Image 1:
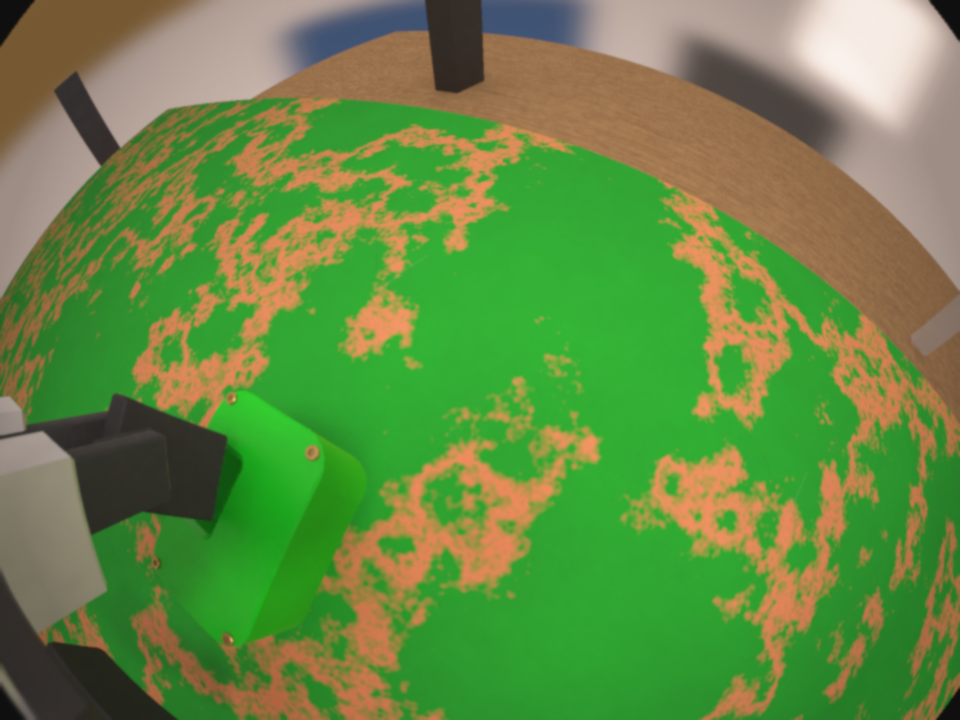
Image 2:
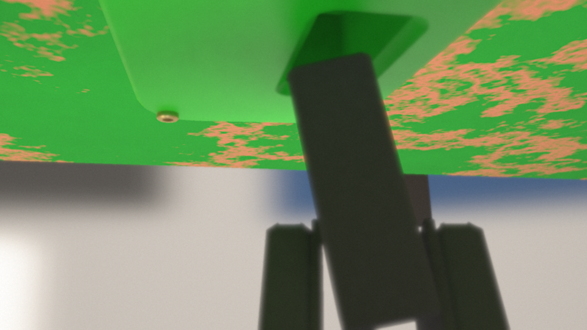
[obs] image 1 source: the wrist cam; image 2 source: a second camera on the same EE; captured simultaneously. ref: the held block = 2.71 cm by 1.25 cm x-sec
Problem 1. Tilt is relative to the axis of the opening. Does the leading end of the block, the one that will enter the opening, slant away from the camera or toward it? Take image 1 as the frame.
toward

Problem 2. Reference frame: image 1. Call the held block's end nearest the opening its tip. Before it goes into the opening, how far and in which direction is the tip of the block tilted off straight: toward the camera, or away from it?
9.7° toward the camera

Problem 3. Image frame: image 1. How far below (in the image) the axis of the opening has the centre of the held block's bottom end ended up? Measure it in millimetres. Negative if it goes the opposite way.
-4.2

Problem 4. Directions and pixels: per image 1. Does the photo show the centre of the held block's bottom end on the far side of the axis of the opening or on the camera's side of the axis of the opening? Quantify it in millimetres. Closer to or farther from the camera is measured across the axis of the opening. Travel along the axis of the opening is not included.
Camera's side, 2.6 mm

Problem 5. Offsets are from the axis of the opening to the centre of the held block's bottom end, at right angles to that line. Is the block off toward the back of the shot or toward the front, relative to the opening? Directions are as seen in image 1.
Toward the front

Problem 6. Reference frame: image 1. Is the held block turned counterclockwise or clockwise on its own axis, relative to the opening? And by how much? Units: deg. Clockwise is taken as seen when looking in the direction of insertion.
Counterclockwise, 16.1 deg
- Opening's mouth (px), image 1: (210, 488)
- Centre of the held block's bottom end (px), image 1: (210, 474)
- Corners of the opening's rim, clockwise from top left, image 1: (216, 441), (240, 461), (206, 536), (183, 512)
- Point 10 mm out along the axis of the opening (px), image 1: (189, 482)
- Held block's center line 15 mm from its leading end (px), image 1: (171, 465)
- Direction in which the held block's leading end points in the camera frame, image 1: [0.20, 0.38, 0.90]
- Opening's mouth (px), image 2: (340, 64)
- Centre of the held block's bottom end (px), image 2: (328, 96)
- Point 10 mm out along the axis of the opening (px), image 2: (344, 122)
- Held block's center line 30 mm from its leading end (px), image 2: (370, 271)
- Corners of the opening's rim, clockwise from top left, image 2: (324, 16), (419, 24), (351, 95), (283, 92)
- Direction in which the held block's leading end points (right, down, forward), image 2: [-0.20, -0.94, 0.28]
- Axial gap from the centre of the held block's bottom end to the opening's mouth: 3.8 mm
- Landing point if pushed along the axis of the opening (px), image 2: (326, 75)
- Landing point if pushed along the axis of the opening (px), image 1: (217, 477)
